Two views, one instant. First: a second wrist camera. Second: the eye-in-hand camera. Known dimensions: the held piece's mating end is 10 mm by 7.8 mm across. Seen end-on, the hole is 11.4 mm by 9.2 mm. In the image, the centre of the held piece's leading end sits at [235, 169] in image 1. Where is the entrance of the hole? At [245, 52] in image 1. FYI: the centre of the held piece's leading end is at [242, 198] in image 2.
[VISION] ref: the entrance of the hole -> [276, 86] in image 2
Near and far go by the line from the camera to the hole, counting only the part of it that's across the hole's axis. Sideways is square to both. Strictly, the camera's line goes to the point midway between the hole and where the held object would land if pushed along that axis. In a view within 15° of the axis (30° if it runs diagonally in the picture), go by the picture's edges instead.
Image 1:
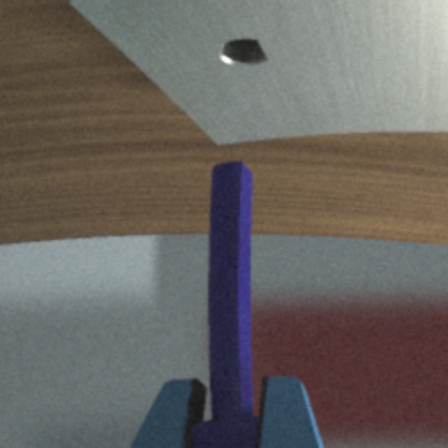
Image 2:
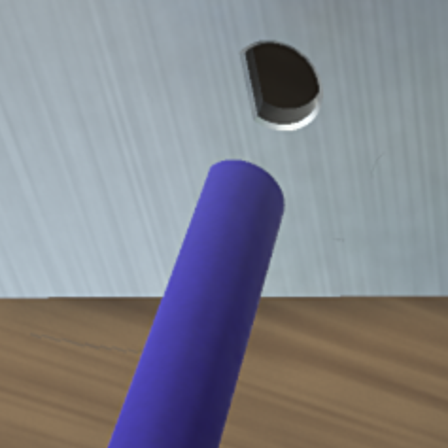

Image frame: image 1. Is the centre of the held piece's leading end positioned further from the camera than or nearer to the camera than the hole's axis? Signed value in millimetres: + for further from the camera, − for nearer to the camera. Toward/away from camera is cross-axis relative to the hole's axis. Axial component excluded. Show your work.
Image 1: tip at [235, 169], hole at [245, 52]
Image 2: tip at [242, 198], hole at [276, 86]
Let g be the gap along the axis, d the offset away from image 1's camera, and s the offset to the right in image 1
s ≈ -0.4 mm
In image 1 it looks 25.5 mm out along the axis: 0.85 g + 0.52 d = 25.5
In image 2 it looks 13.0 mm out along the axis: 0.48 g - 0.87 d + 0.12 s = 13.0
Solving: g = 29.3 mm, d = 1.2 mm
=> 1.2

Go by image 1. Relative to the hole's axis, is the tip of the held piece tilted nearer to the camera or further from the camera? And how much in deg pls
1 degree further

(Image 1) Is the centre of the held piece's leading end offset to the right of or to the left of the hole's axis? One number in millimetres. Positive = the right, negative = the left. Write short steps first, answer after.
Tip at [235, 169], hole at [245, 52]
Gap along the axis ≈ 29.3 mm
Pushed straight in, it lands at [243, 54]
Its miss has a component of 1.8 px to the left
Scale that way ≈ 4.39 px/mm
Offset = 1.8 / 4.39 = 0.4 mm
=> -0.4

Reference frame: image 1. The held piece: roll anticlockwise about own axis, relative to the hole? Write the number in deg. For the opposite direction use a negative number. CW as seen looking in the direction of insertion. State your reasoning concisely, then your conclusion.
Across its tip, its midline runs from [218, 171] to [252, 167]
Matched to the hole, that would run from [218, 171] to [252, 167]
So it's rolled about 0°
=> 0
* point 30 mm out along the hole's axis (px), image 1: [236, 170]
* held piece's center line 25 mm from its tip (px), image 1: [231, 282]
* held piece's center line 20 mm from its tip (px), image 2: [208, 302]
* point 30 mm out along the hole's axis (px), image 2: [236, 208]
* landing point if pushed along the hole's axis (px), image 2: [280, 80]
